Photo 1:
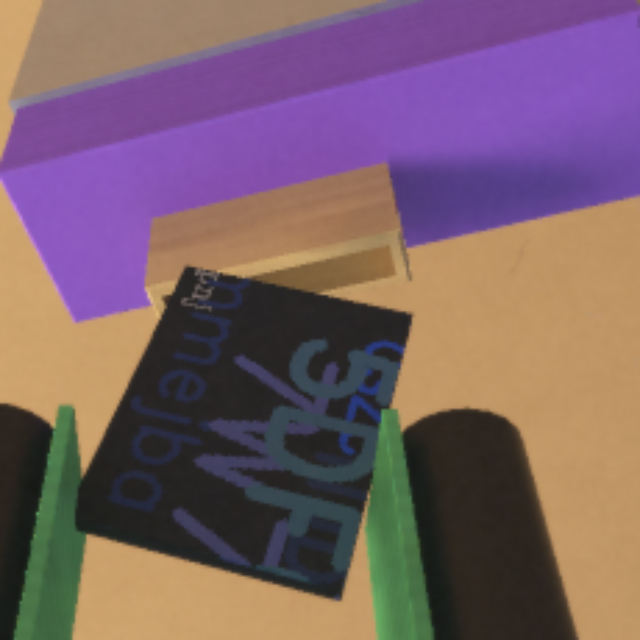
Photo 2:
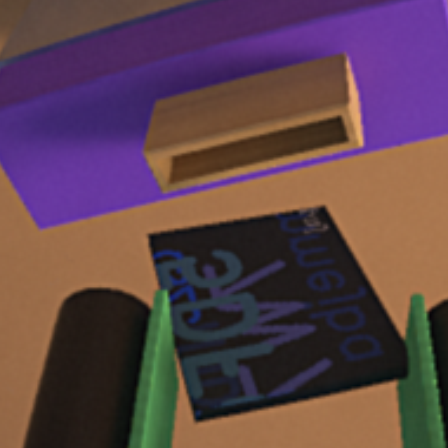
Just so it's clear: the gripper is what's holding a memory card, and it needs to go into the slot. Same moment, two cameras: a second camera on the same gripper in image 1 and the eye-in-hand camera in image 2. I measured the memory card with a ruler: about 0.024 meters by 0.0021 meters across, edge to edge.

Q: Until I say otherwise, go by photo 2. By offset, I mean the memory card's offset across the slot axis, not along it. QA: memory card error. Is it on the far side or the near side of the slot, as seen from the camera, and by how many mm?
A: Far side, 6 mm
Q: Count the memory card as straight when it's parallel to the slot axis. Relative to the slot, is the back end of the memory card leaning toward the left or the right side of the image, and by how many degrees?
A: Toward the right side, 16 degrees
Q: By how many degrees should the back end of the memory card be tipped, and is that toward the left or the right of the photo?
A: 16°, toward the left.
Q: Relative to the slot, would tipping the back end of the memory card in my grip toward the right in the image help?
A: No
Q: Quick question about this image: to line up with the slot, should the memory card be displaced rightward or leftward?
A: It should be displaced rightward.
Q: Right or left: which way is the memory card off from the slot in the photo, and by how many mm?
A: Left, 1 mm
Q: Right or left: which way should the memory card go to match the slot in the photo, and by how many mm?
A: Right, 1 mm
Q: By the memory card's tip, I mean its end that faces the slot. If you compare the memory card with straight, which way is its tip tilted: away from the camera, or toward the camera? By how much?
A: Away from the camera, 8 degrees
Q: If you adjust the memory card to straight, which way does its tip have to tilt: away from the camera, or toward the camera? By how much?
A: Toward the camera, 8 degrees
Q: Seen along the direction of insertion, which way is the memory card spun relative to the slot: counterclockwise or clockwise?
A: It's spun clockwise.
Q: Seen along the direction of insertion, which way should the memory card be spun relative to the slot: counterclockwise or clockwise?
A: It should be spun counterclockwise.
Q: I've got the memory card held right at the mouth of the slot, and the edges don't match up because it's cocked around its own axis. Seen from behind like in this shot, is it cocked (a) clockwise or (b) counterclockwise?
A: a
